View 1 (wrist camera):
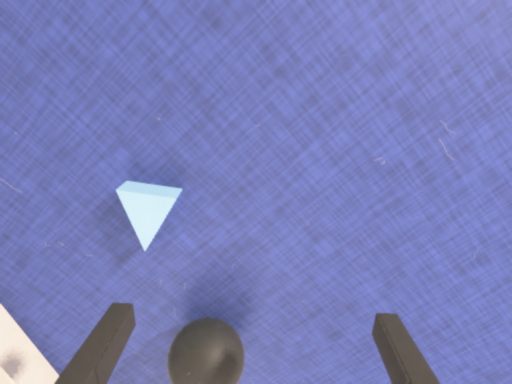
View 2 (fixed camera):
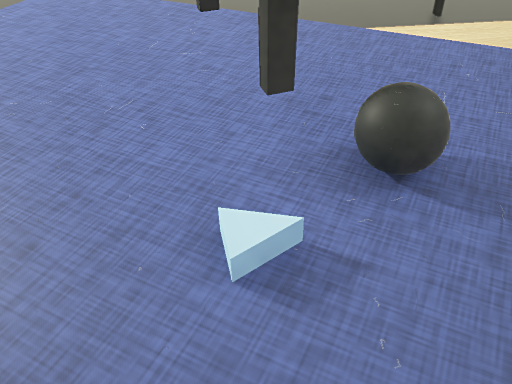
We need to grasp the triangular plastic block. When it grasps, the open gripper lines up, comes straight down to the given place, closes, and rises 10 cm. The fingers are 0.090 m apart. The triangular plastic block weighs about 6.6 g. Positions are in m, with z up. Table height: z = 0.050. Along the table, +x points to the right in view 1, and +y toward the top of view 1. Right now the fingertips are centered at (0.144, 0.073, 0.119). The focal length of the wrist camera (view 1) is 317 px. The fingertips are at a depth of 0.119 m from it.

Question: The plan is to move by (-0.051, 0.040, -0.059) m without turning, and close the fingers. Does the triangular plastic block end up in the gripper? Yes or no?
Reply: No

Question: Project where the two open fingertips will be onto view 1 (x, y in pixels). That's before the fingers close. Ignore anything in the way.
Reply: (67, 165) and (244, 171)
